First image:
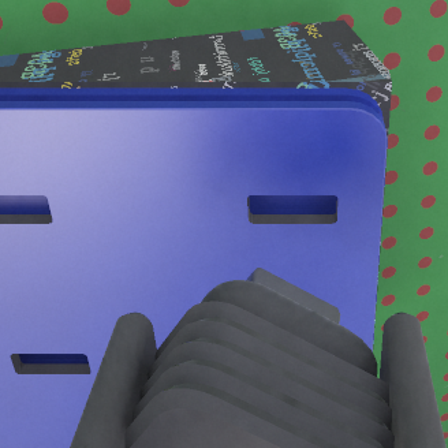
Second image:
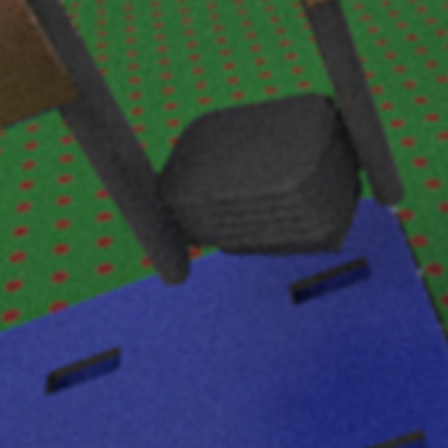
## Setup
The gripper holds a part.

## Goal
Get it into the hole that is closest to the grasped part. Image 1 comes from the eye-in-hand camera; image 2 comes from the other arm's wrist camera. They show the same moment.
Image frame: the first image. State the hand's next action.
Tilt the part's back end 8° right and 4° closer to the camera, pivoting on its leading end. Turn it 30° counterclockwise, as seen from its back end. Move the part 7.2 mm closer to the camera. Then guide it straight in.
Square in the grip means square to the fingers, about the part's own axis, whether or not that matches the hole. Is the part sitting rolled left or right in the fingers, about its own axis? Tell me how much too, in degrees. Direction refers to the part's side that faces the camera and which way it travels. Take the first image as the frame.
Right, 30°
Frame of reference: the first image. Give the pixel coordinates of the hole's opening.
(292, 209)
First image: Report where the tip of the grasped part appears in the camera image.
(290, 297)
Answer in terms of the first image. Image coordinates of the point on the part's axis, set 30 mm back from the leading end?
(262, 437)
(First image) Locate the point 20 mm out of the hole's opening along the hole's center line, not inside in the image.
(290, 269)
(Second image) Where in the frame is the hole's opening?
(329, 281)
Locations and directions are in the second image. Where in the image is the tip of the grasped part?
(308, 242)
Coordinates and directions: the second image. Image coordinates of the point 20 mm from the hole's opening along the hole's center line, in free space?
(306, 230)
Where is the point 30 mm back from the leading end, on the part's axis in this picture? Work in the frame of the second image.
(253, 166)
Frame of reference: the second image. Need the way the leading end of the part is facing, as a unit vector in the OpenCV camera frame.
[0.46, 0.66, 0.60]
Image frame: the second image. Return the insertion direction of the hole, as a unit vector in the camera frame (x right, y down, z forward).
[0.34, 0.75, 0.57]
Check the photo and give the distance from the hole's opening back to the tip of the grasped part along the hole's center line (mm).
21.6 mm
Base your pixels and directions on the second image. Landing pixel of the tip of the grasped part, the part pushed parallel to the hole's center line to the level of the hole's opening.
(333, 297)
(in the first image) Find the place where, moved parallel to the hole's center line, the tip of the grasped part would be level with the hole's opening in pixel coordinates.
(293, 230)
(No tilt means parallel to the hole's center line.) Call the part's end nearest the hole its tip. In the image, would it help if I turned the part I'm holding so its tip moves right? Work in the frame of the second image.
No
